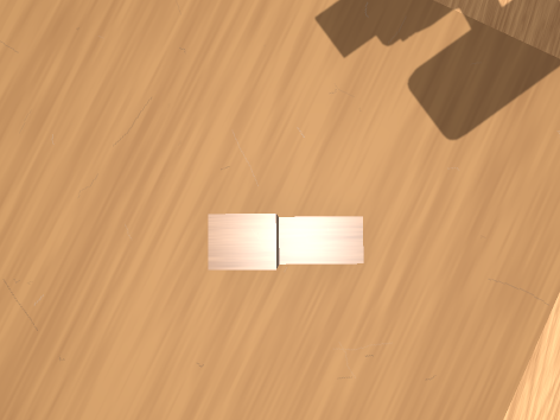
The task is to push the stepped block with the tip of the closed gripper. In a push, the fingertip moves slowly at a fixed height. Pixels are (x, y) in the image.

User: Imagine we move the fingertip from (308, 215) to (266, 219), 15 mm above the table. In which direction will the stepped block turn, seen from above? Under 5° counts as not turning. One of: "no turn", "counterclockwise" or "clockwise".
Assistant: counterclockwise

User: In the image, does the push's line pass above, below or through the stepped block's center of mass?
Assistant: Above it

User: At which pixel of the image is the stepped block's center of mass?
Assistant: (265, 240)

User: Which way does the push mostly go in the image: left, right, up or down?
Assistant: left
